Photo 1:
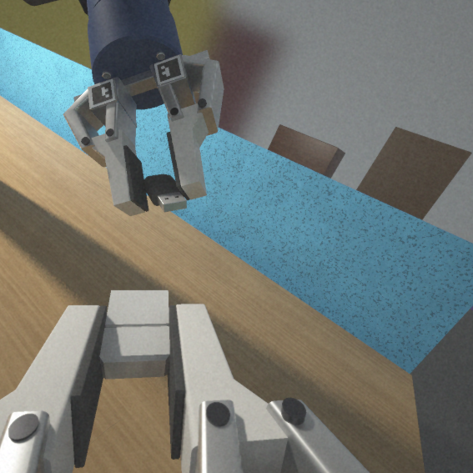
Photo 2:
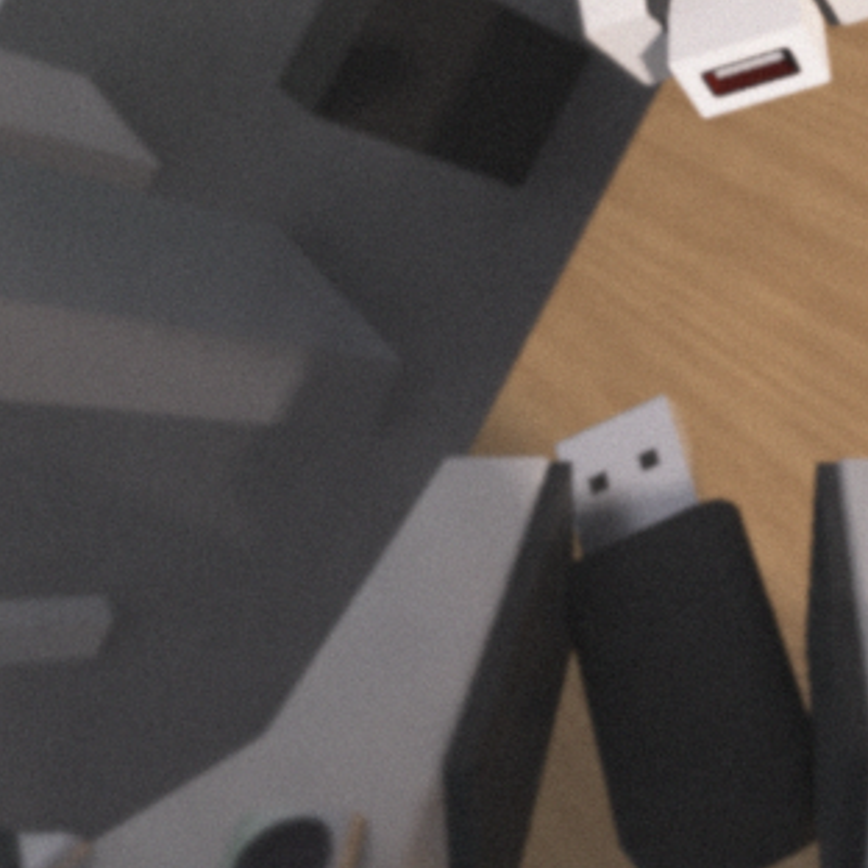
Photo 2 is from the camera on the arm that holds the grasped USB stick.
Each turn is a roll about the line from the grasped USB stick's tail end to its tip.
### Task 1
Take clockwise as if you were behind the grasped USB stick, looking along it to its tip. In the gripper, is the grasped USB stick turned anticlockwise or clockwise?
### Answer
Anticlockwise

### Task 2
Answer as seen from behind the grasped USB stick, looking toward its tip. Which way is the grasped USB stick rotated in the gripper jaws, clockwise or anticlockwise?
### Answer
Anticlockwise

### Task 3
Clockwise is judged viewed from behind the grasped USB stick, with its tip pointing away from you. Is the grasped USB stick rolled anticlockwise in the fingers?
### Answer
Yes
